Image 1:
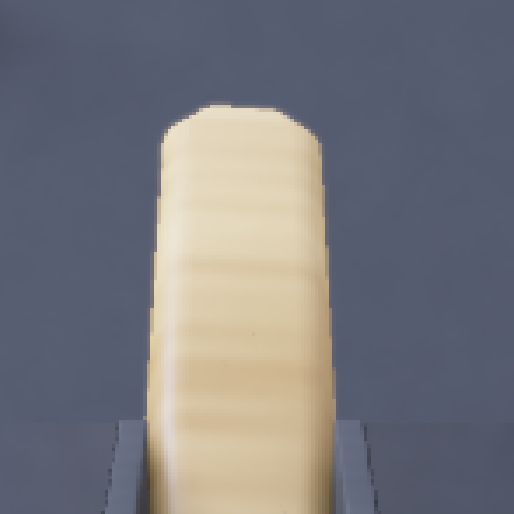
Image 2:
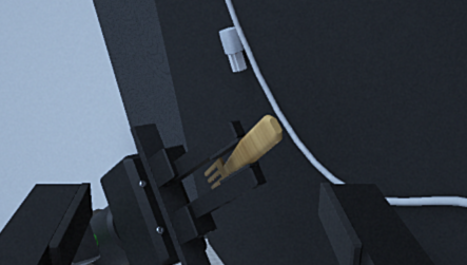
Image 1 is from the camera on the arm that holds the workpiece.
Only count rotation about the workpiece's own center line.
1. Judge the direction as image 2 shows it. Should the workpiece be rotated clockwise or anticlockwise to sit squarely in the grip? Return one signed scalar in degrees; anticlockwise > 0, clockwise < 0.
-4
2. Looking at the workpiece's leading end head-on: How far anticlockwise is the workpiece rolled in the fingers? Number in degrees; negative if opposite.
4
